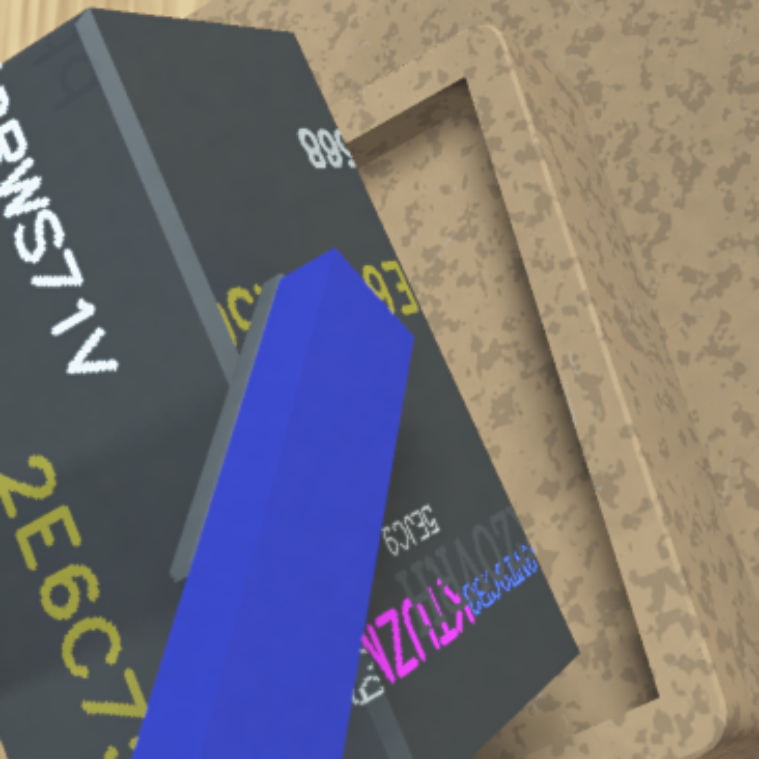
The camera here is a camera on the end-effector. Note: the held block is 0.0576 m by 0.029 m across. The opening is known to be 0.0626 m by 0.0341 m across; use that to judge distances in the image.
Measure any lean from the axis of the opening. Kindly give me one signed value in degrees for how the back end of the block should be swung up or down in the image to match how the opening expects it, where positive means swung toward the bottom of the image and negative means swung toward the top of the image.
-15°

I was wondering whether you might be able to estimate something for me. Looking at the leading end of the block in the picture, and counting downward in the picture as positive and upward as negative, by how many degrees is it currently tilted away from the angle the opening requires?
-15°

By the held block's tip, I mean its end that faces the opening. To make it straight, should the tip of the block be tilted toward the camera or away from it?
The tip should be tilted 11° toward the camera.

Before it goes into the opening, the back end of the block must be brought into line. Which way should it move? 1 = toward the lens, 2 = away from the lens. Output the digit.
2

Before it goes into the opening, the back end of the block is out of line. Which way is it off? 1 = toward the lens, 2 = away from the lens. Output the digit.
1
